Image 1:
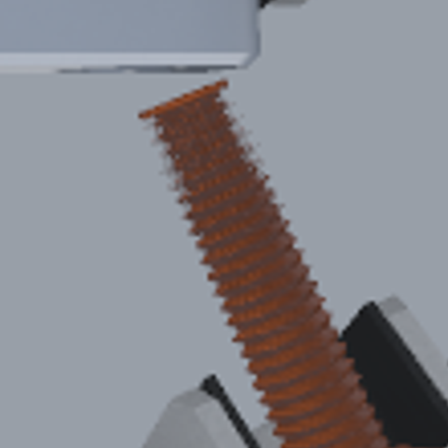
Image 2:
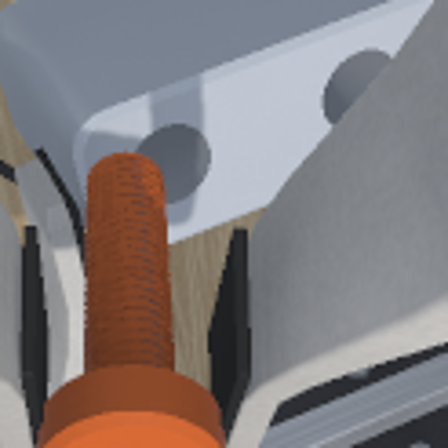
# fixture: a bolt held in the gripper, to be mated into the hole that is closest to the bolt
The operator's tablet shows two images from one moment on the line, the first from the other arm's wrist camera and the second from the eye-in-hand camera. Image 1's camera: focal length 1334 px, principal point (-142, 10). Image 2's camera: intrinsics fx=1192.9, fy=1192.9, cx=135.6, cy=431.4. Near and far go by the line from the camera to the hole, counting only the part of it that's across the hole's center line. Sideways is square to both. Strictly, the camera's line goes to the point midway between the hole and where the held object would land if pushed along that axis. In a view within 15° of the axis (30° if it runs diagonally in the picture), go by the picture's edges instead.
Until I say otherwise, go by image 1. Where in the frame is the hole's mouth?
(116, 69)

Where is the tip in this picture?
(181, 96)

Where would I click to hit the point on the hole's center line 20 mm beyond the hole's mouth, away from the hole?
(120, 272)

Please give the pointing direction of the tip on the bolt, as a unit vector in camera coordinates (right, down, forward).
[-0.37, -0.92, 0.16]

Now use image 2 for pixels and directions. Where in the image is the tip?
(125, 182)

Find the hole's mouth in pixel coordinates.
(170, 165)

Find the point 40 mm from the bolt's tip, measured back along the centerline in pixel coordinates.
(130, 425)

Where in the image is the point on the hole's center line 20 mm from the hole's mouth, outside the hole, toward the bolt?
(236, 242)

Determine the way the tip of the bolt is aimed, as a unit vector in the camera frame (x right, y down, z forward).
[-0.02, -0.76, 0.65]

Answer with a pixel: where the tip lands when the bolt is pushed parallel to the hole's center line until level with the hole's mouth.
(118, 173)

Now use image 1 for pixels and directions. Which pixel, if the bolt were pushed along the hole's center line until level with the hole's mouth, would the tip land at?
(180, 70)

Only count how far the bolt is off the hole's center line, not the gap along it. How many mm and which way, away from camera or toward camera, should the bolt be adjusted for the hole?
3.3 mm toward the camera.

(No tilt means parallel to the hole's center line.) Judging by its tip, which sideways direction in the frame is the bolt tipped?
Left
